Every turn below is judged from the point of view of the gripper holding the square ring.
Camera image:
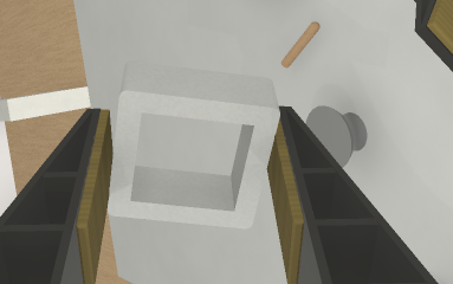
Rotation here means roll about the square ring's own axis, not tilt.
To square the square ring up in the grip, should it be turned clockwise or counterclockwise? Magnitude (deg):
Counterclockwise, 9°
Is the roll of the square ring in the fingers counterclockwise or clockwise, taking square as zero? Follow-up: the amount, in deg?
Clockwise, 9°
